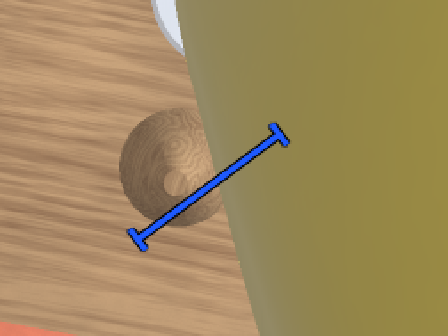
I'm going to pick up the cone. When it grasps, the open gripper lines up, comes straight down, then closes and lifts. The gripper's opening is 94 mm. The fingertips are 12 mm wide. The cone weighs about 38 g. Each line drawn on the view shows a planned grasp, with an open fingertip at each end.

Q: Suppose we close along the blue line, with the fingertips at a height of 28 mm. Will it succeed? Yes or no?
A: No
